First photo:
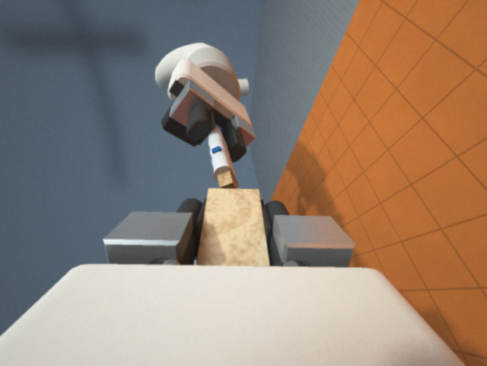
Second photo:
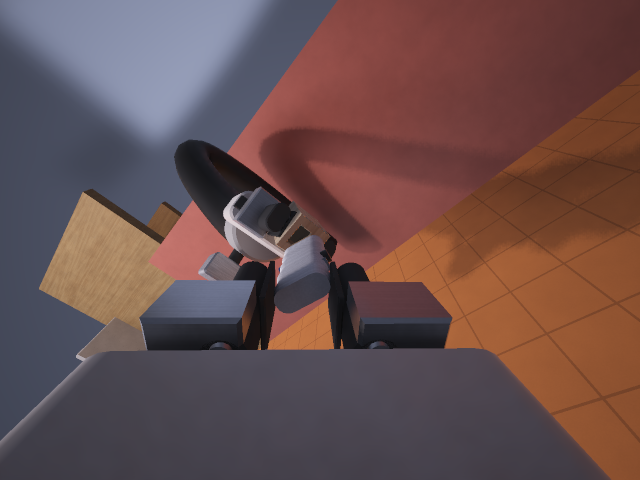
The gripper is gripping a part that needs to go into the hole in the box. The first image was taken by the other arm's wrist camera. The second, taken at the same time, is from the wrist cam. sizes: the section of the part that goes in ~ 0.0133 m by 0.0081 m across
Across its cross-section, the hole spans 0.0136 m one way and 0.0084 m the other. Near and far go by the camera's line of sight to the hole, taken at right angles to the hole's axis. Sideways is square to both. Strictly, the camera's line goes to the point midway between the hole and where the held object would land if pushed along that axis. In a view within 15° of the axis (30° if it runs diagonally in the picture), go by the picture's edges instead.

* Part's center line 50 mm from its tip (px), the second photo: (302, 280)
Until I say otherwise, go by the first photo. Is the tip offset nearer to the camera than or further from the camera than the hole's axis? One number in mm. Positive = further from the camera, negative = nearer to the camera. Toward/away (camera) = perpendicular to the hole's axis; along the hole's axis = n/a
0
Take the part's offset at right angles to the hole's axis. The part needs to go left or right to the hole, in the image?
Left
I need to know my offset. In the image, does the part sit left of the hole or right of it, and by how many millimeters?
Right of it, 2 mm
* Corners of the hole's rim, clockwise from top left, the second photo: (300, 225), (310, 233), (297, 248), (287, 241)
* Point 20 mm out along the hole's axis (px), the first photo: (227, 181)
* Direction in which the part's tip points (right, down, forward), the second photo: [-0.04, -0.24, 0.97]
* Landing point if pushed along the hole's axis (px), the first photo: (229, 205)
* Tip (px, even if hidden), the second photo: (304, 245)
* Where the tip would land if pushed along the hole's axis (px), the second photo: (301, 238)
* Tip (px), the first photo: (229, 191)
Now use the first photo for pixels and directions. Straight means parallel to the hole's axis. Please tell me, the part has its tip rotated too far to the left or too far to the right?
Too far to the right.
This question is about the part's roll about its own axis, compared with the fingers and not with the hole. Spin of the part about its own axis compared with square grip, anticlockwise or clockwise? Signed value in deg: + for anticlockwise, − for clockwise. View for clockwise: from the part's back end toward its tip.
31
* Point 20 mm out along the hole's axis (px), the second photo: (304, 249)
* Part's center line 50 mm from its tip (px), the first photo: (218, 145)
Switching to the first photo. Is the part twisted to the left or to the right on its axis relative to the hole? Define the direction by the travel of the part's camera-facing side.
Left
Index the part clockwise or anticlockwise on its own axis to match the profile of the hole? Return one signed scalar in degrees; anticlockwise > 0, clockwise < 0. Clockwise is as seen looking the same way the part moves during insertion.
20
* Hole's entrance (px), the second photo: (299, 237)
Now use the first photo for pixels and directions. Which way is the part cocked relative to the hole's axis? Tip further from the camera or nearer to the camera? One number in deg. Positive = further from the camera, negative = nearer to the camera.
3
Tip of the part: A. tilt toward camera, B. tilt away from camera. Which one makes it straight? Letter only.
A
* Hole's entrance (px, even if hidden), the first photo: (226, 205)
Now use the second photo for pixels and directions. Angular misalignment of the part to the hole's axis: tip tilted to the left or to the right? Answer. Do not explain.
Right
